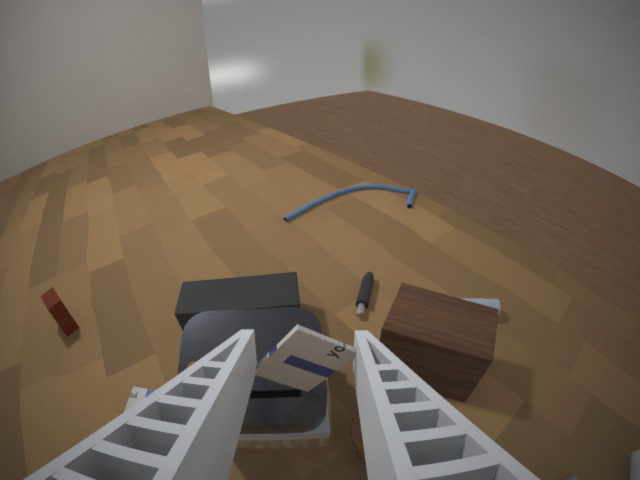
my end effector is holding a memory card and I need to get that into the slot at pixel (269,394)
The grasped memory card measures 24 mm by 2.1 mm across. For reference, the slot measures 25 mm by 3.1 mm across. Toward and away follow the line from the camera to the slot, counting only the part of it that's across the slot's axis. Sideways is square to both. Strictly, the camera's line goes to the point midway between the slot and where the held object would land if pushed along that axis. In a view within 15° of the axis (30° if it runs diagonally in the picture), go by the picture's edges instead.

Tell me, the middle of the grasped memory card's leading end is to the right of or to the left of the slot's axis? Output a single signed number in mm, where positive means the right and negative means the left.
6
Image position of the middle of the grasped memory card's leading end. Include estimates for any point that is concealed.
(280, 381)
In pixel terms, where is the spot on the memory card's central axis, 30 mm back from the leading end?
(326, 342)
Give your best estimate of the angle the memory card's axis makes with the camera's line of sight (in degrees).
39°
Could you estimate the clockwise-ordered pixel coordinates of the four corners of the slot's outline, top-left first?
(239, 391), (300, 389), (301, 396), (239, 398)
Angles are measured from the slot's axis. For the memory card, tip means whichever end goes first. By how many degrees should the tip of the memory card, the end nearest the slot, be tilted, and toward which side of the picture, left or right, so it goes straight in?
37° to the right
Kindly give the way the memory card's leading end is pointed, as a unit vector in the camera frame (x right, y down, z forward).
[-0.56, 0.68, 0.47]
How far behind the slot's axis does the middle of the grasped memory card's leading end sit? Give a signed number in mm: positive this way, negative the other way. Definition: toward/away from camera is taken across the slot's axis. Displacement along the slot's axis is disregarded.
0
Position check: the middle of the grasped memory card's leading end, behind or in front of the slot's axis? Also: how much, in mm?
0 mm
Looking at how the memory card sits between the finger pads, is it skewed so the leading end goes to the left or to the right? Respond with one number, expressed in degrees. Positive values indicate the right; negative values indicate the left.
-34
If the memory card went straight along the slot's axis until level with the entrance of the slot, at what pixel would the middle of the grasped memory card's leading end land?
(283, 386)
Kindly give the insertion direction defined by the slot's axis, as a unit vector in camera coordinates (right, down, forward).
[0.01, 0.64, 0.77]
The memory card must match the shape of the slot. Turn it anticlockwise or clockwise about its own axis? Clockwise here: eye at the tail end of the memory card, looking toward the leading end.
anticlockwise
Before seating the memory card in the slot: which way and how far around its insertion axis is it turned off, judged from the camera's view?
clockwise 8°
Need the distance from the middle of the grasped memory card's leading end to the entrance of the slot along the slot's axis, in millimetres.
9 mm
